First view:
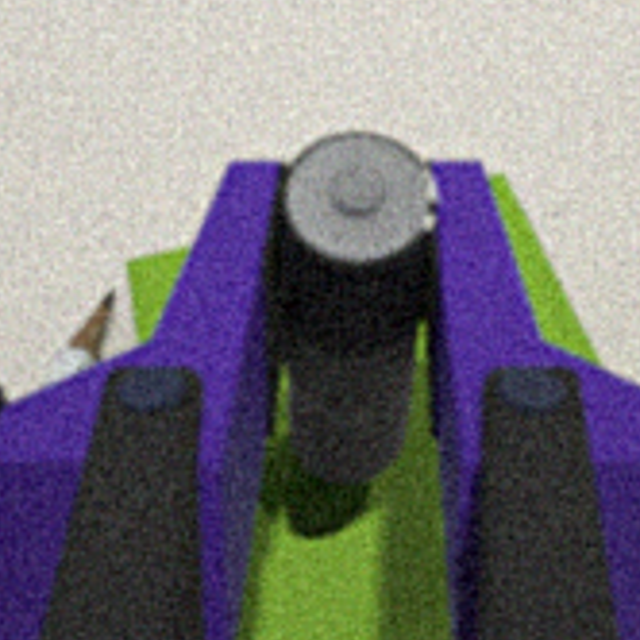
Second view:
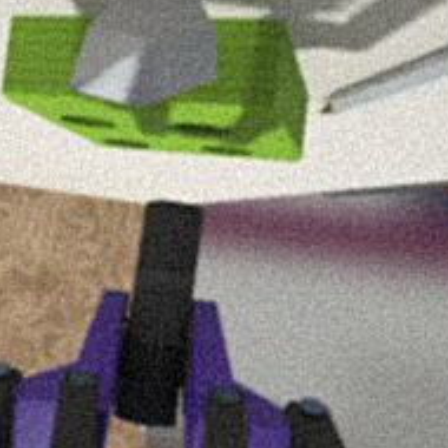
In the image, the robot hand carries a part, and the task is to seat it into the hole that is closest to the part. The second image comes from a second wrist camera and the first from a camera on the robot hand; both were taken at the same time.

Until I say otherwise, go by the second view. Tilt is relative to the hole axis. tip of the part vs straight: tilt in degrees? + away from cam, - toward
+8.0°

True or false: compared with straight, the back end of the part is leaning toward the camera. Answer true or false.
true

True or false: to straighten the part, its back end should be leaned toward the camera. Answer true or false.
false

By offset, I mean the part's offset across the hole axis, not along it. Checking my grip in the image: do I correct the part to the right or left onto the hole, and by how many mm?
Right, 4.5 mm

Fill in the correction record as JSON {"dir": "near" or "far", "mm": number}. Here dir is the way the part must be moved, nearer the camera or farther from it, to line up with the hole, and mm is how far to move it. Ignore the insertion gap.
{"dir": "far", "mm": 3.6}

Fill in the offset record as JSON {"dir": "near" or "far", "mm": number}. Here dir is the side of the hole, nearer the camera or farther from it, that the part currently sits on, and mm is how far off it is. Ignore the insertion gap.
{"dir": "near", "mm": 3.6}
